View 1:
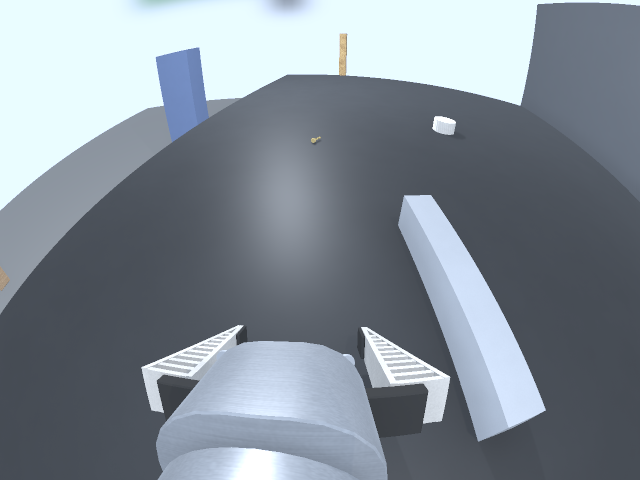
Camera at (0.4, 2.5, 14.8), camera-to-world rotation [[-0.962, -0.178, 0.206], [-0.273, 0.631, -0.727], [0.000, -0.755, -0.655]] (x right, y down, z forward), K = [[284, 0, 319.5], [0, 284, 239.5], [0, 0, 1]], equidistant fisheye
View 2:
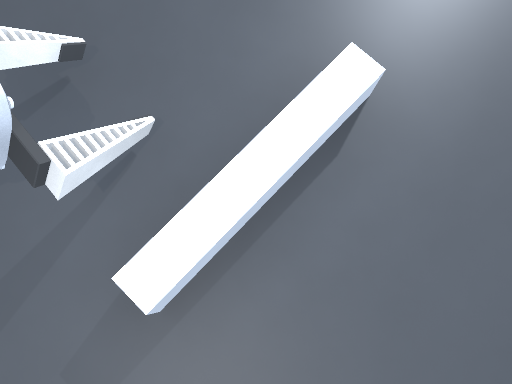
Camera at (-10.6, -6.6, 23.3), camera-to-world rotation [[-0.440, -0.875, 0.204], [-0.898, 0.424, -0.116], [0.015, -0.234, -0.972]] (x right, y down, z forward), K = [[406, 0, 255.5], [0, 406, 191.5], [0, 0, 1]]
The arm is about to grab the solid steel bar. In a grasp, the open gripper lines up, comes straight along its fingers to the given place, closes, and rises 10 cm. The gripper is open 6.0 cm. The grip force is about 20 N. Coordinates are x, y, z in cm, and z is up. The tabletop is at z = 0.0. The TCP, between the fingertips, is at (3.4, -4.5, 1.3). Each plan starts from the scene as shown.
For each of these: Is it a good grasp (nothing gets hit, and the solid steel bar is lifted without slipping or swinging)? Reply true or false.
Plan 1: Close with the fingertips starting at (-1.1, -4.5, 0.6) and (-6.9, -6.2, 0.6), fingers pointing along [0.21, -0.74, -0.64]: false
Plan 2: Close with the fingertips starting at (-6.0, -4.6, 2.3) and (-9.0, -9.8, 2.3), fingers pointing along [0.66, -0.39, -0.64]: false
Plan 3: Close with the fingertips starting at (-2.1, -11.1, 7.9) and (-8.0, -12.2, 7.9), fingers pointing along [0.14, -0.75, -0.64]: false
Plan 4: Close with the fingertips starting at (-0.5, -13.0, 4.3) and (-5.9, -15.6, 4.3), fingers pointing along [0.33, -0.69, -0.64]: false
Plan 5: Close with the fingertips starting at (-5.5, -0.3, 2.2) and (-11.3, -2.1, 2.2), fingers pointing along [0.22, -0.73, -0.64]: false
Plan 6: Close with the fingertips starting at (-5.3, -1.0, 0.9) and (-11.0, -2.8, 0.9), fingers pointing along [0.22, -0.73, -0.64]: false
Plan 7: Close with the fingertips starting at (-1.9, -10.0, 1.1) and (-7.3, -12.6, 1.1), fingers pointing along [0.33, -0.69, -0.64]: true
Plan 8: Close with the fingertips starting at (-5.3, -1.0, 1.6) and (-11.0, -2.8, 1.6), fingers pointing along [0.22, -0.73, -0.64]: false
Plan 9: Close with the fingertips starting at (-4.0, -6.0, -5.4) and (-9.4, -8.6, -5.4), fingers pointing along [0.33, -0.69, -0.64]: false
